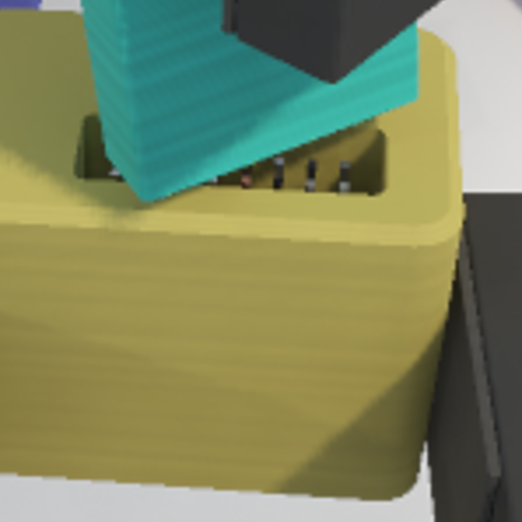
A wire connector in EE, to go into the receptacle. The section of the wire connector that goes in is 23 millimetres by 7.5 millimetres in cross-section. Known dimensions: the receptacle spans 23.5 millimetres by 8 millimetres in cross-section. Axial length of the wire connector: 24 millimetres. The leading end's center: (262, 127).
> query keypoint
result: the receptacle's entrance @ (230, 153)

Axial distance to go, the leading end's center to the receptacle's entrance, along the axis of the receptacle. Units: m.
0.0026 m
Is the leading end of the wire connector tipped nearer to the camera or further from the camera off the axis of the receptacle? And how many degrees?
2° nearer
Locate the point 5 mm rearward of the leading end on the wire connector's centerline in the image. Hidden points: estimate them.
(257, 72)
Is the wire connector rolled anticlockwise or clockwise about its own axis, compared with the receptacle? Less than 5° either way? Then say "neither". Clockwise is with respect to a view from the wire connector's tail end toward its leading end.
Anticlockwise
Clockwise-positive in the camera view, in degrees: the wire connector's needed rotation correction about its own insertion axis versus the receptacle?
30°
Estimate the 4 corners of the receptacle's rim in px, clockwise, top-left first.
(84, 113), (386, 128), (386, 196), (71, 178)
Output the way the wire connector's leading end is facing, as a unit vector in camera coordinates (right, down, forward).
[0.14, 0.71, 0.69]
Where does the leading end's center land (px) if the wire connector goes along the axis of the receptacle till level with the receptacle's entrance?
(261, 154)
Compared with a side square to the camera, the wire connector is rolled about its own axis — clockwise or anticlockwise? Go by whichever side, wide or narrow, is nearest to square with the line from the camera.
Anticlockwise
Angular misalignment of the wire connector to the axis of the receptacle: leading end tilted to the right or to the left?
Right
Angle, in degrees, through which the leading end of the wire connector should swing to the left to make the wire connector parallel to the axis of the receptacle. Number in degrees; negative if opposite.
+7
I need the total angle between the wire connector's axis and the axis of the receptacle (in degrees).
7
